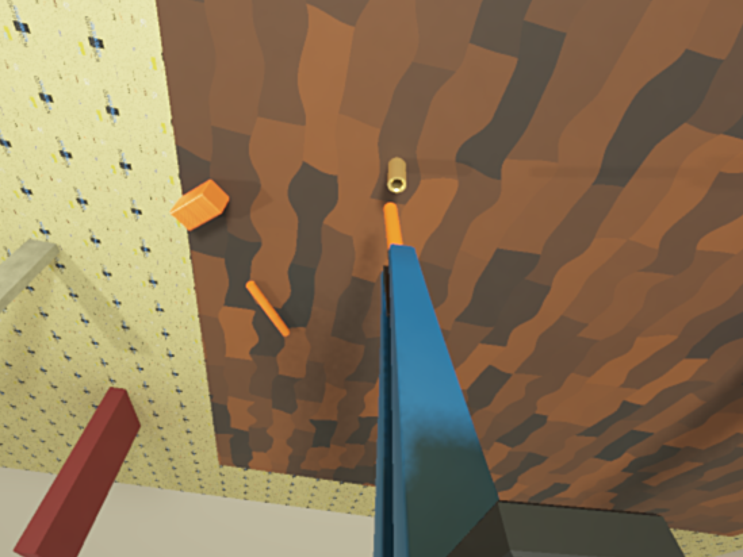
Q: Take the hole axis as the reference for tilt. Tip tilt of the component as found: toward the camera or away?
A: As found, the tip is tilted 5° away from the camera.
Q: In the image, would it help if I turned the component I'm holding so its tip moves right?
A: Yes
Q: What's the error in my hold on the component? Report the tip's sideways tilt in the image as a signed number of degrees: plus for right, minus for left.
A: -4°
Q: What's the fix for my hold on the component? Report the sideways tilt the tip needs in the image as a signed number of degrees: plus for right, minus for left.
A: 4°
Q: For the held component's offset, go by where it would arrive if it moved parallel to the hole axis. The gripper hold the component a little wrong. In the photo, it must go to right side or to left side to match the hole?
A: Right side
